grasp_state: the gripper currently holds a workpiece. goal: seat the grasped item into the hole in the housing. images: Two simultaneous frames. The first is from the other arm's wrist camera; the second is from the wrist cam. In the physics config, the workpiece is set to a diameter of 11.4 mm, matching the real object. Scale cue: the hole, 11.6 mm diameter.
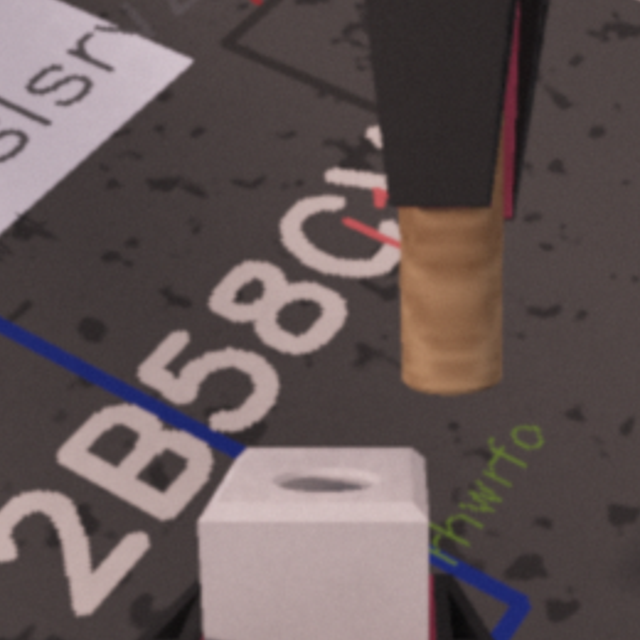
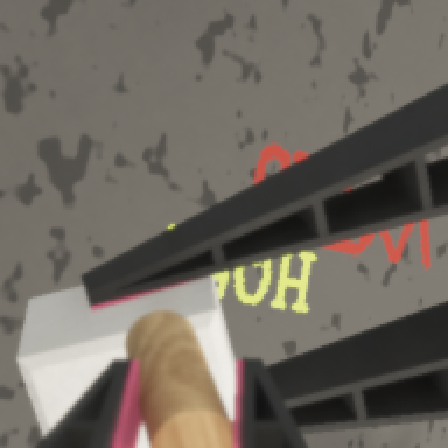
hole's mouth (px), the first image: (327, 479)
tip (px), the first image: (452, 383)
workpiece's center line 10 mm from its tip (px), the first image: (451, 295)
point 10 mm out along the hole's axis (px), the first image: (325, 397)
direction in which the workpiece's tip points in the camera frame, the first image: [0.02, 0.91, 0.40]
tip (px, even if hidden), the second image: (160, 342)
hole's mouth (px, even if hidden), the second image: (160, 396)
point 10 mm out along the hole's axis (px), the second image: (161, 423)
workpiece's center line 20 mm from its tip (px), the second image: (179, 399)
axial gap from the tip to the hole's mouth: 12.2 mm
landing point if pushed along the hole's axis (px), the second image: (159, 312)
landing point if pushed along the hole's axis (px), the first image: (450, 486)

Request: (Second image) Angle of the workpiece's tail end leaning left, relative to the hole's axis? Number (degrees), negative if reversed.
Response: -6.1

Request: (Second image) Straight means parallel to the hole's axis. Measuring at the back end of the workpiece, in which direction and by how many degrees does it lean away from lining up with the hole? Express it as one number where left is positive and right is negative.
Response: -6.1°

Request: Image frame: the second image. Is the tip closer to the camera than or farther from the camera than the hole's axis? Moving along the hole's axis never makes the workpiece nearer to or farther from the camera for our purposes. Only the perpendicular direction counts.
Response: closer
